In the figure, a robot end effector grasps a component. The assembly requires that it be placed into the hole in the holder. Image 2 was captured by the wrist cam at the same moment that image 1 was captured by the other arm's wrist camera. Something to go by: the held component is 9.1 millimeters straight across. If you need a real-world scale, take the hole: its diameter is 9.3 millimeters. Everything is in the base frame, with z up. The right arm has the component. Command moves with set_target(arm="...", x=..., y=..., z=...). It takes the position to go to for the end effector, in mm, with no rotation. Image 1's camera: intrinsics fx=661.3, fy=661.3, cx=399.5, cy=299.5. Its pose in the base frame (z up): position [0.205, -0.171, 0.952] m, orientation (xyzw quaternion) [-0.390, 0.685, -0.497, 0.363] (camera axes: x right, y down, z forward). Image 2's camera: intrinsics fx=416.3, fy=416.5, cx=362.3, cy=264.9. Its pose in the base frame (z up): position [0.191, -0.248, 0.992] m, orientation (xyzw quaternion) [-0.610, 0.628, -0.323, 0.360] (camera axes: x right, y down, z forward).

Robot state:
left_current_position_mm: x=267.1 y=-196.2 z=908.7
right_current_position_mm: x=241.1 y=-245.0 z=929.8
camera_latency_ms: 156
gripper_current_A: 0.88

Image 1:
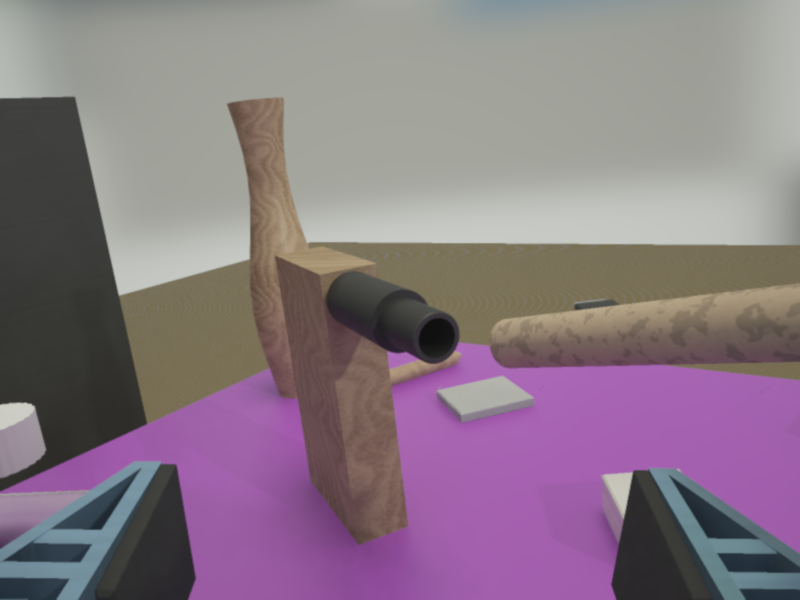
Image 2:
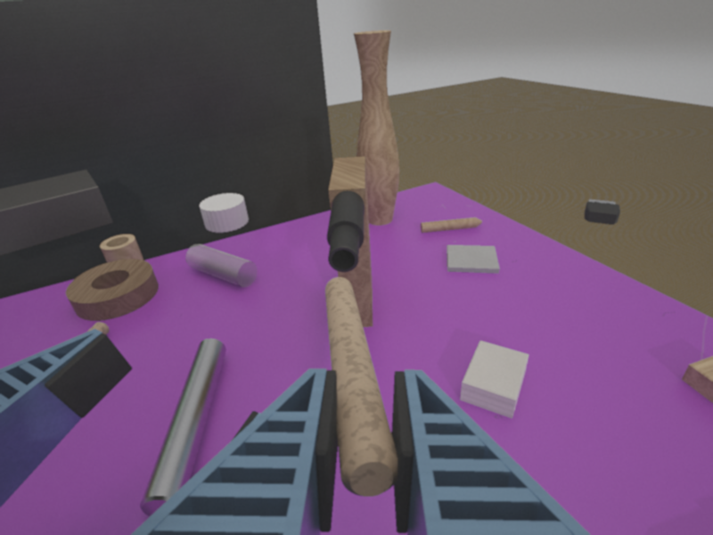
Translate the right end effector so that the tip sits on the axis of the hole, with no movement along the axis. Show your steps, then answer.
Now at x=241.1 y=-245.0 z=929.8
Move by x=0.0 y=0.1 z=-5.2
x: 241.1 + 0.0 = 241.1
y: -245.0 + 0.1 = -244.9
z: 929.8 - 5.2 = 924.6
Answer: set_target(arm="right", x=241.1, y=-244.9, z=924.6)
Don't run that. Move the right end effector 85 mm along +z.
set_target(arm="right", x=241.1, y=-245.0, z=1014.8)
